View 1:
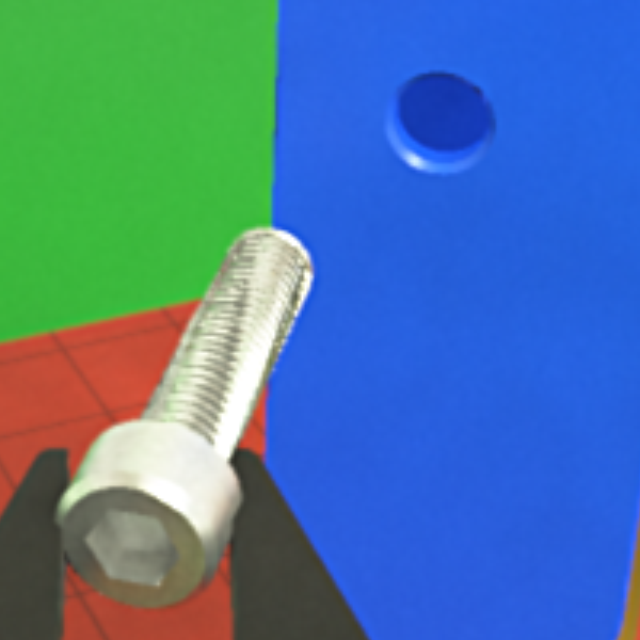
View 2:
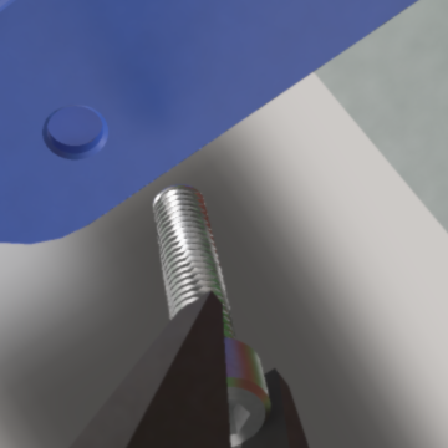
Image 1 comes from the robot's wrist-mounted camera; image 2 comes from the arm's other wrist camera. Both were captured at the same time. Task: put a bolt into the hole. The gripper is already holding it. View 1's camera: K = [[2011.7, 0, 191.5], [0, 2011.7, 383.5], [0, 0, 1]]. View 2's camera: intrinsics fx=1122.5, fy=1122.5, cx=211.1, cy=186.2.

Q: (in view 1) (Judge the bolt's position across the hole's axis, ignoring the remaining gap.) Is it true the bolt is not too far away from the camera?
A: No
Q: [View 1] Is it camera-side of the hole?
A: No.
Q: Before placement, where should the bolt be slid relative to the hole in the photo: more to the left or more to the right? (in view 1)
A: It should be slid more to the right.
